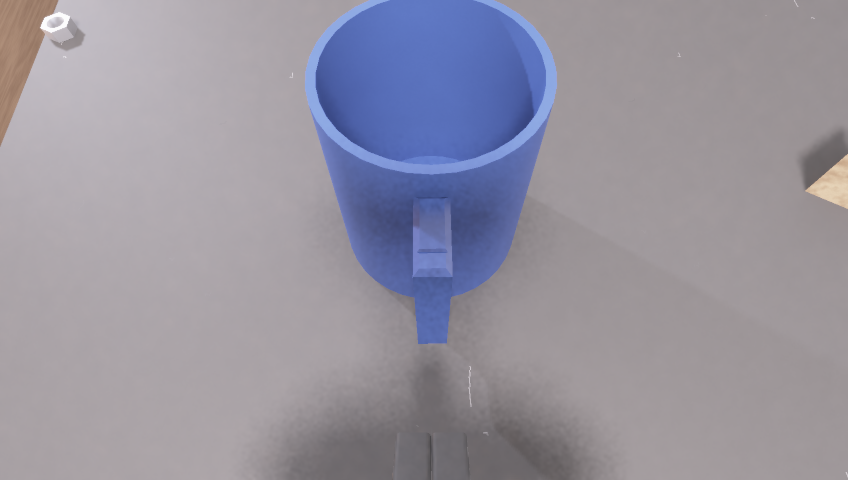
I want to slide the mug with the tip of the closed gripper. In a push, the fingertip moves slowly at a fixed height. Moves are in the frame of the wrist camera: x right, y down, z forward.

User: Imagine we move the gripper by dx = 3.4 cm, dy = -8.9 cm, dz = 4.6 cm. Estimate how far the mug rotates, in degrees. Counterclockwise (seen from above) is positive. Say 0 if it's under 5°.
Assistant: 29

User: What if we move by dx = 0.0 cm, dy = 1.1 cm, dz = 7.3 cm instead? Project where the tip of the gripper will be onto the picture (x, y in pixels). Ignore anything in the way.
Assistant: [428, 405]

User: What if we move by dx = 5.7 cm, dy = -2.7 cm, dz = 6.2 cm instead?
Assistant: [573, 318]
